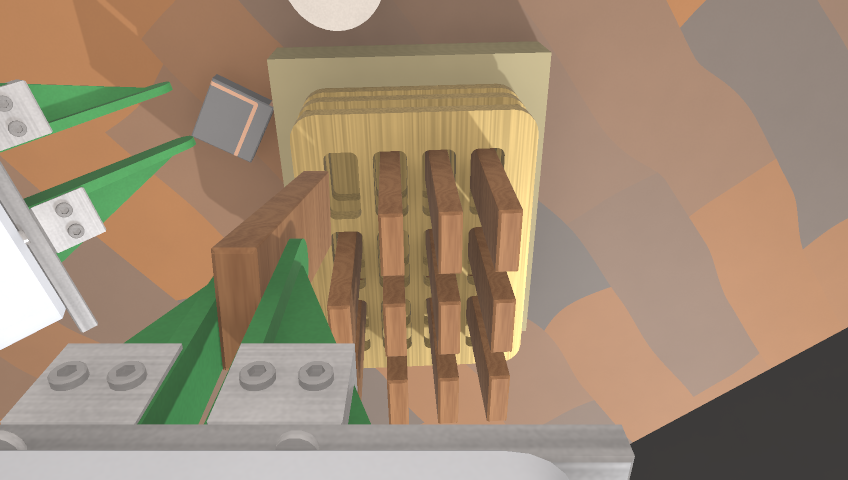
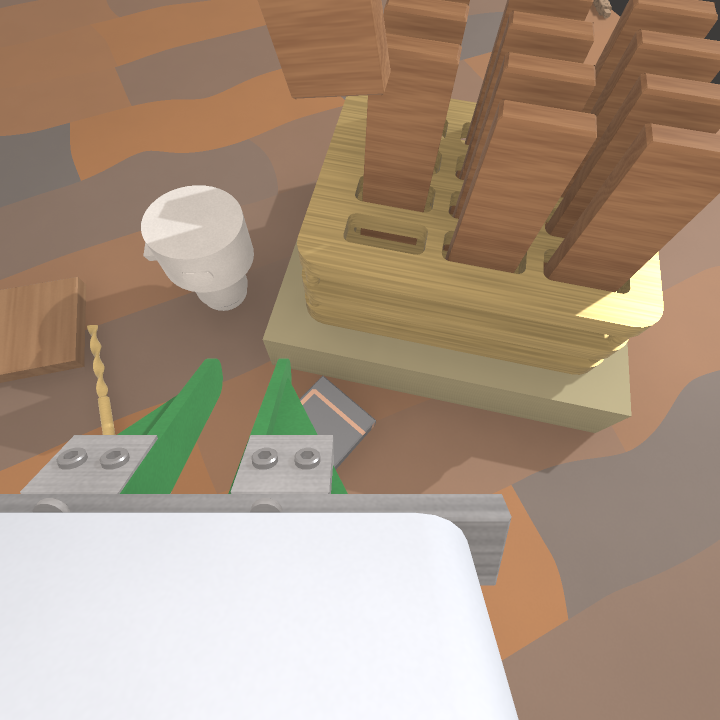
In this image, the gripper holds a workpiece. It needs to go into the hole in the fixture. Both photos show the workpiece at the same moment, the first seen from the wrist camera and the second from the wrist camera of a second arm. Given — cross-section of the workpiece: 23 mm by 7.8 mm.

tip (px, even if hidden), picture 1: (317,207)
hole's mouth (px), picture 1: (342,186)
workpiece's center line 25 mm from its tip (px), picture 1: (302,228)
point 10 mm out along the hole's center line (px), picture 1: (341,197)
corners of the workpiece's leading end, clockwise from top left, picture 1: (304,172), (327,172), (330,242), (308,242)
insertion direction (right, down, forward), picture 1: [-0.04, -0.48, 0.88]
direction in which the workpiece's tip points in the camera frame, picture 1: [0.00, -0.27, 0.96]
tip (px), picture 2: (341,88)
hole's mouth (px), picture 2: (385,233)
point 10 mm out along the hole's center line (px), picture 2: (388,212)
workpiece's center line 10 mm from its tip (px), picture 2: (330,43)
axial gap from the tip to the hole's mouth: 50.2 mm
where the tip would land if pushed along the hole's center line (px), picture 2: (341,232)
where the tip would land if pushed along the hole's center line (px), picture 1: (331,151)
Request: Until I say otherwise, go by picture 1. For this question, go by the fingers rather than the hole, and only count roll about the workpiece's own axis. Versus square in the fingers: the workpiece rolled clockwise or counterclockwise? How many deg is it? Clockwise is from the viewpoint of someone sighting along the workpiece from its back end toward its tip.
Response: 0°
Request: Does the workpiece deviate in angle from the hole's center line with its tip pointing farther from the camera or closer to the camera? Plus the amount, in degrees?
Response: 12° farther
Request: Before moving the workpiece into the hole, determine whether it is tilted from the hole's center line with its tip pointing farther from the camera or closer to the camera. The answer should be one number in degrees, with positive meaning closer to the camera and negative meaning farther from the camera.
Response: -12
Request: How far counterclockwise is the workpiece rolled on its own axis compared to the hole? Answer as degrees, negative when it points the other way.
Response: -1
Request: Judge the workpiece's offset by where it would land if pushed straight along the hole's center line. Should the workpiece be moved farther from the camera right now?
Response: Yes
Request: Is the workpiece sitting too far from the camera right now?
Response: No
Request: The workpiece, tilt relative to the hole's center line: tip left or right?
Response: right
